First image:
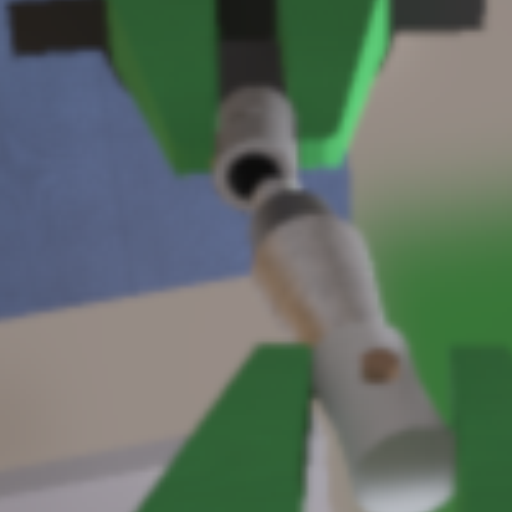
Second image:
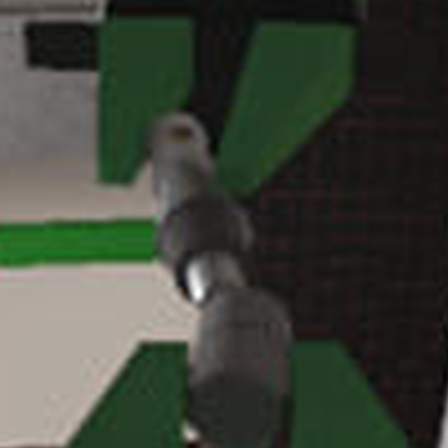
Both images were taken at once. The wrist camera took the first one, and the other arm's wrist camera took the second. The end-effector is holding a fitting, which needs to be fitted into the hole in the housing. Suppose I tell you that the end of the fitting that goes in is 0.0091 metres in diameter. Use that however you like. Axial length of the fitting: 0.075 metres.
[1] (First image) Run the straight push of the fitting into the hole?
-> No. Tilt the fitting's rear end 12.2° left, pivoting on its tip. Shift the fitting 4.1 mm left. Then slide it straight in.
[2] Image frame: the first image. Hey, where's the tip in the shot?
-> (277, 200)
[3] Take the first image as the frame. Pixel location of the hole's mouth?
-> (254, 177)
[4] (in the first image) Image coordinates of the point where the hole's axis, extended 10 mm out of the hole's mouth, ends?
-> (253, 203)
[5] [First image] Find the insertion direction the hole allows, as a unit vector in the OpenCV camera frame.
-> [-0.06, -0.59, 0.81]
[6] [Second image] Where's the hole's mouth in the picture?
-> (244, 327)
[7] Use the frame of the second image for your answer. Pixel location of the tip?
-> (222, 301)
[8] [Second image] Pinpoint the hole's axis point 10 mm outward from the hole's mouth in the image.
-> (246, 298)
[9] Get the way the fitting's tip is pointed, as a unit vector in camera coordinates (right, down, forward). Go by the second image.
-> [0.15, 0.54, -0.83]
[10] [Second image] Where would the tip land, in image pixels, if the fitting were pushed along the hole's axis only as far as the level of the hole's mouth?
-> (219, 328)
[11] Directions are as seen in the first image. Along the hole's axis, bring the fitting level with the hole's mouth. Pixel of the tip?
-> (277, 177)
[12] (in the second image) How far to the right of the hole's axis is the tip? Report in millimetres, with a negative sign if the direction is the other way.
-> -4.1
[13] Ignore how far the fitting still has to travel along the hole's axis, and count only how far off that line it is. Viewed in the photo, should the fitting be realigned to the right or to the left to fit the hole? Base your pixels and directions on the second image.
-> Right
